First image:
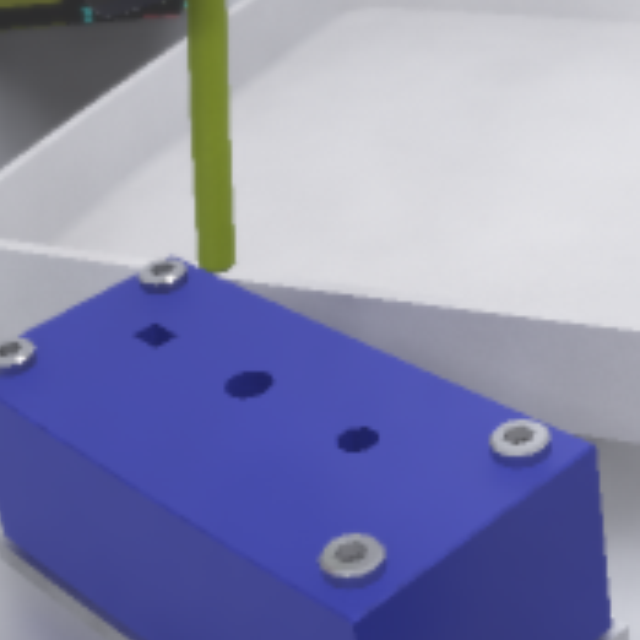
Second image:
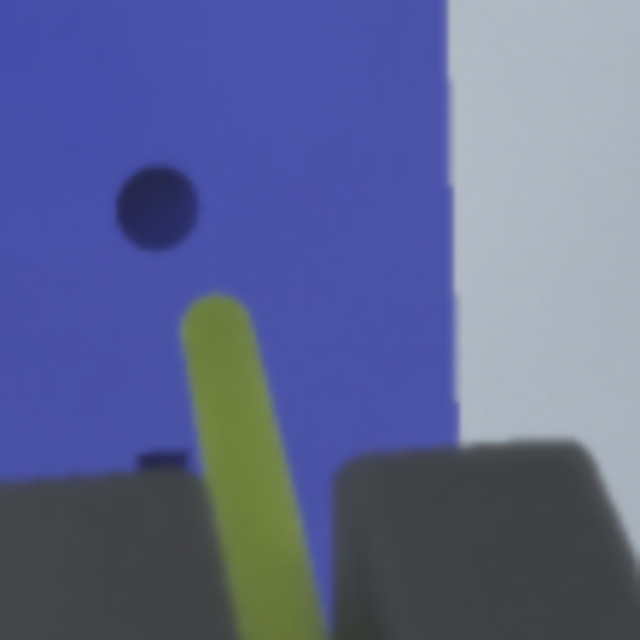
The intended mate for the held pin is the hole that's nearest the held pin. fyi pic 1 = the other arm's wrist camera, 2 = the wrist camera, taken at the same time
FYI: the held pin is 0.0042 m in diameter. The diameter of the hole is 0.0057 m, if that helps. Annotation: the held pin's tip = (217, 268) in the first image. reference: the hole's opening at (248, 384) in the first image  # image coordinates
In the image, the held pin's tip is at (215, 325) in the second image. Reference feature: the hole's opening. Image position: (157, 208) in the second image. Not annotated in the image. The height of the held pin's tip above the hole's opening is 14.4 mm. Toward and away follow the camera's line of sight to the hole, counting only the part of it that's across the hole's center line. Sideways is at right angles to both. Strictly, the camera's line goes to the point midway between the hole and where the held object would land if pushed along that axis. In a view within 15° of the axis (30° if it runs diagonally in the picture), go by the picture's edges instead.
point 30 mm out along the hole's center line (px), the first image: (203, 138)
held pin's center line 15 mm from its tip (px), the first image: (210, 134)
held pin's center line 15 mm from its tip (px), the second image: (243, 460)
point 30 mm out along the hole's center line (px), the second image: (285, 434)
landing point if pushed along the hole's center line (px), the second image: (161, 228)
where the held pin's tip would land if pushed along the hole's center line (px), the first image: (239, 381)
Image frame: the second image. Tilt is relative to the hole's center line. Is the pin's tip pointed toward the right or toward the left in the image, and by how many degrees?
Toward the right, 8°
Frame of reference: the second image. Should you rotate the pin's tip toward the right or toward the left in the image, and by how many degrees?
Toward the left, 8°
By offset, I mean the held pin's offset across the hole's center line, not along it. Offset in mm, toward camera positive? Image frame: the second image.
-1 mm
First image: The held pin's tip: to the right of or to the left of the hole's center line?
left
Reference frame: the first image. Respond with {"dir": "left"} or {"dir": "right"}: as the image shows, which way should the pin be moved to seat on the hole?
{"dir": "right"}
